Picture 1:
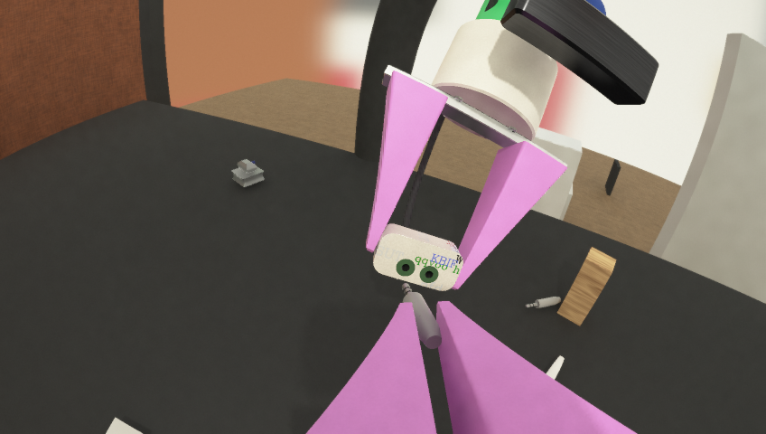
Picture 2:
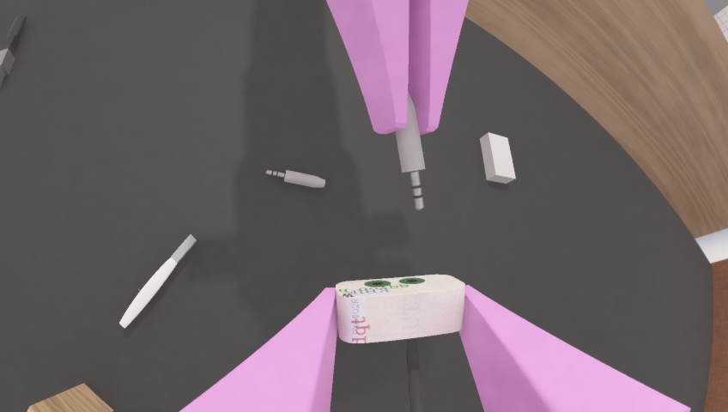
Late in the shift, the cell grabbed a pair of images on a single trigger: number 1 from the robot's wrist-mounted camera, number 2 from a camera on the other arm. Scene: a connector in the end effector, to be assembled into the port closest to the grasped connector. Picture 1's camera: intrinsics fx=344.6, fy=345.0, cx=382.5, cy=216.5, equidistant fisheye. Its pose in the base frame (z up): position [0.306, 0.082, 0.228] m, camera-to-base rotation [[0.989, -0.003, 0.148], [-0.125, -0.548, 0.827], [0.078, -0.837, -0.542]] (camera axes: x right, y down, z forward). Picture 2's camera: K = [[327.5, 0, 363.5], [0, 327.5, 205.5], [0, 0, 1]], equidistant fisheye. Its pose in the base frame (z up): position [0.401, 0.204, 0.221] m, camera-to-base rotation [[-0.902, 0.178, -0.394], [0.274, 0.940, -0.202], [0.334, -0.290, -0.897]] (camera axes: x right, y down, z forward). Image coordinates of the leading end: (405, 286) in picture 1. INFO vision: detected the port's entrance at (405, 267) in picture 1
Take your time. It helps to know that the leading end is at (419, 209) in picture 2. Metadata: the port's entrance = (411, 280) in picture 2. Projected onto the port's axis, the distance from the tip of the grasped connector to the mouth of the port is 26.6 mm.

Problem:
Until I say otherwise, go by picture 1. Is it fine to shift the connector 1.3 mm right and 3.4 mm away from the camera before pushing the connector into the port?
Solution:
No. Swing the connector's rear end 9° left, pivoting on its leading end. Then make that move, and guide it straight in.
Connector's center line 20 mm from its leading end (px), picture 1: (416, 308)
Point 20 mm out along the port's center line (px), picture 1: (408, 285)
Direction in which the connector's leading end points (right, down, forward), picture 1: [-0.16, -0.25, 0.96]
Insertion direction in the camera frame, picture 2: [0.03, 1.00, 0.01]
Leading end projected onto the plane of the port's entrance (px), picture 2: (420, 281)
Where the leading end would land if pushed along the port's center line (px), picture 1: (402, 261)
